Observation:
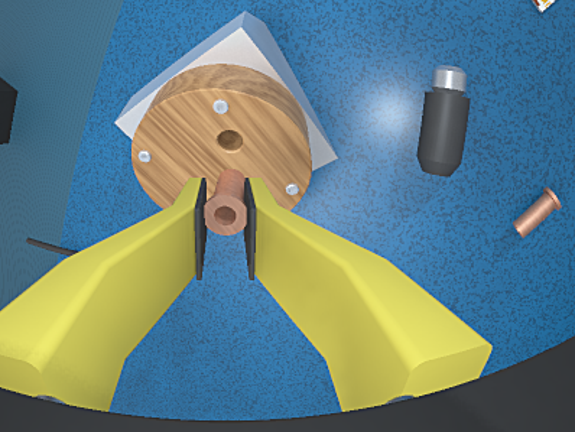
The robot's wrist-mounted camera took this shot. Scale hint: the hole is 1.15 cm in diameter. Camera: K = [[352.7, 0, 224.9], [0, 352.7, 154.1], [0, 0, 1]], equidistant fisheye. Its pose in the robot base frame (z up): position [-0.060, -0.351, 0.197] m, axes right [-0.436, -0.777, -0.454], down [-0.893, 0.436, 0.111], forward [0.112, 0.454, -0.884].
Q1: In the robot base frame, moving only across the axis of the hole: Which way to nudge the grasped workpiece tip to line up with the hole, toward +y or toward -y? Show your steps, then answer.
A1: Move to the right ≈ -3.4 mm, along [-0.57, -0.71, -0.41]
Move further from the camera ≈ 0.5 mm, along [-0.57, 0.71, -0.41]
y: -3.4 × -0.71 + 0.5 × 0.71 = 2.8 mm
Final answer: +y
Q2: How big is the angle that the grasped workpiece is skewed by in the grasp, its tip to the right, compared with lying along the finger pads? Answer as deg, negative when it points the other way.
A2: 5
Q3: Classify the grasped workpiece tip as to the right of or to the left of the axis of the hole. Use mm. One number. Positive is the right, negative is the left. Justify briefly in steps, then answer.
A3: Tip at [231, 181], hole at [230, 141]
Gap along the axis ≈ 26.6 mm
Pushed straight in, it lands at [237, 142]
Its miss has a component of 7.5 px to the right
Scale that way ≈ 2.21 px/mm
Offset = 7.5 / 2.21 = 3.4 mm
Final answer: 3.4
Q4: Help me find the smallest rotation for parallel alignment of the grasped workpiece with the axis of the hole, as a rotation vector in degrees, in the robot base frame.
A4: [-10, -14, -7]
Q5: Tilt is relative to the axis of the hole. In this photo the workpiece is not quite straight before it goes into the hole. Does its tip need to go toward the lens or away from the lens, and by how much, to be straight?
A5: Toward the lens, 19°
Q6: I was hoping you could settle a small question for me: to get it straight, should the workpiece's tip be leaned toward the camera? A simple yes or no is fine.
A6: Yes
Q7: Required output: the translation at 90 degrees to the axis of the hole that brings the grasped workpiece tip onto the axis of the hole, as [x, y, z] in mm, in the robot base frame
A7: [1.6, 2.8, 1.2]
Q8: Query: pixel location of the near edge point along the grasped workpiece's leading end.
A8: [234, 168]
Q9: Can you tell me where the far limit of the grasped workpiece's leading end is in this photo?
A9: [229, 194]
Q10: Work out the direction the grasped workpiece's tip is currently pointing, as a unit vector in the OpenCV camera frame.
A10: [0.09, -0.33, 0.94]
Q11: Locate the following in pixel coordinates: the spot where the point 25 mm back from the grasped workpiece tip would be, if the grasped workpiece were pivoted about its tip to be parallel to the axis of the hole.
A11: [224, 230]
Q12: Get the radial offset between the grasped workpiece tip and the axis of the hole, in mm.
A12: 3.4 mm
